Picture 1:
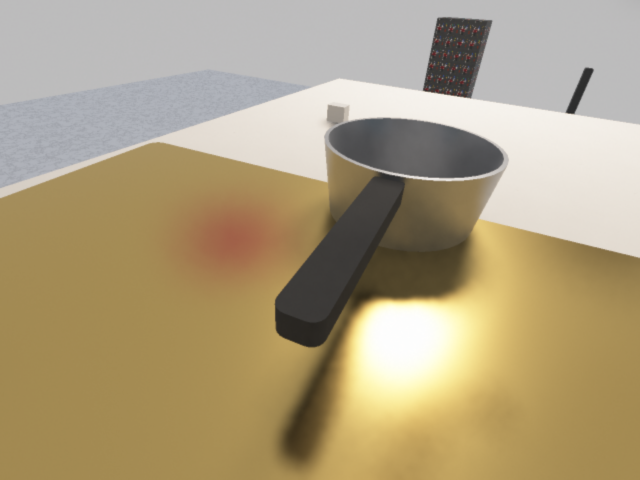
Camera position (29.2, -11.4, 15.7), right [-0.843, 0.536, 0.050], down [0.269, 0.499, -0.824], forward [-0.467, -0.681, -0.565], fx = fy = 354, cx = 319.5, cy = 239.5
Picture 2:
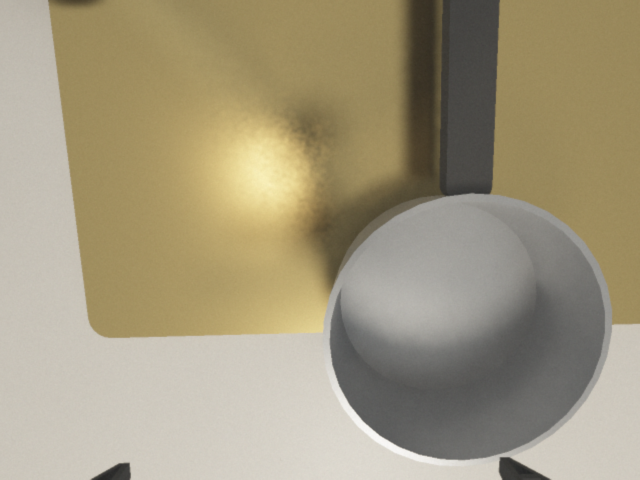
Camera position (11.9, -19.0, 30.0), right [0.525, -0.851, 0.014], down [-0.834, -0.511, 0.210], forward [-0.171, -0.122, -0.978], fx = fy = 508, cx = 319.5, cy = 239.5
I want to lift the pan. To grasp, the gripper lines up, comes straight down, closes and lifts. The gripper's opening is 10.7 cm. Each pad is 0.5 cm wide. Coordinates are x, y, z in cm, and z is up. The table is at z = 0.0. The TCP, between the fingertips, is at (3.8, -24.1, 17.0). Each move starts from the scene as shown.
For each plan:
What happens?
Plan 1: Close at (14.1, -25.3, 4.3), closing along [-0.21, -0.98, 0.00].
It swings in the fingers, since they grip too far from its center of mass.
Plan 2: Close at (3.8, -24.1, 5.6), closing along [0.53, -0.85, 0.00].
It swings in the fingers, since they grip too far from its center of mass.
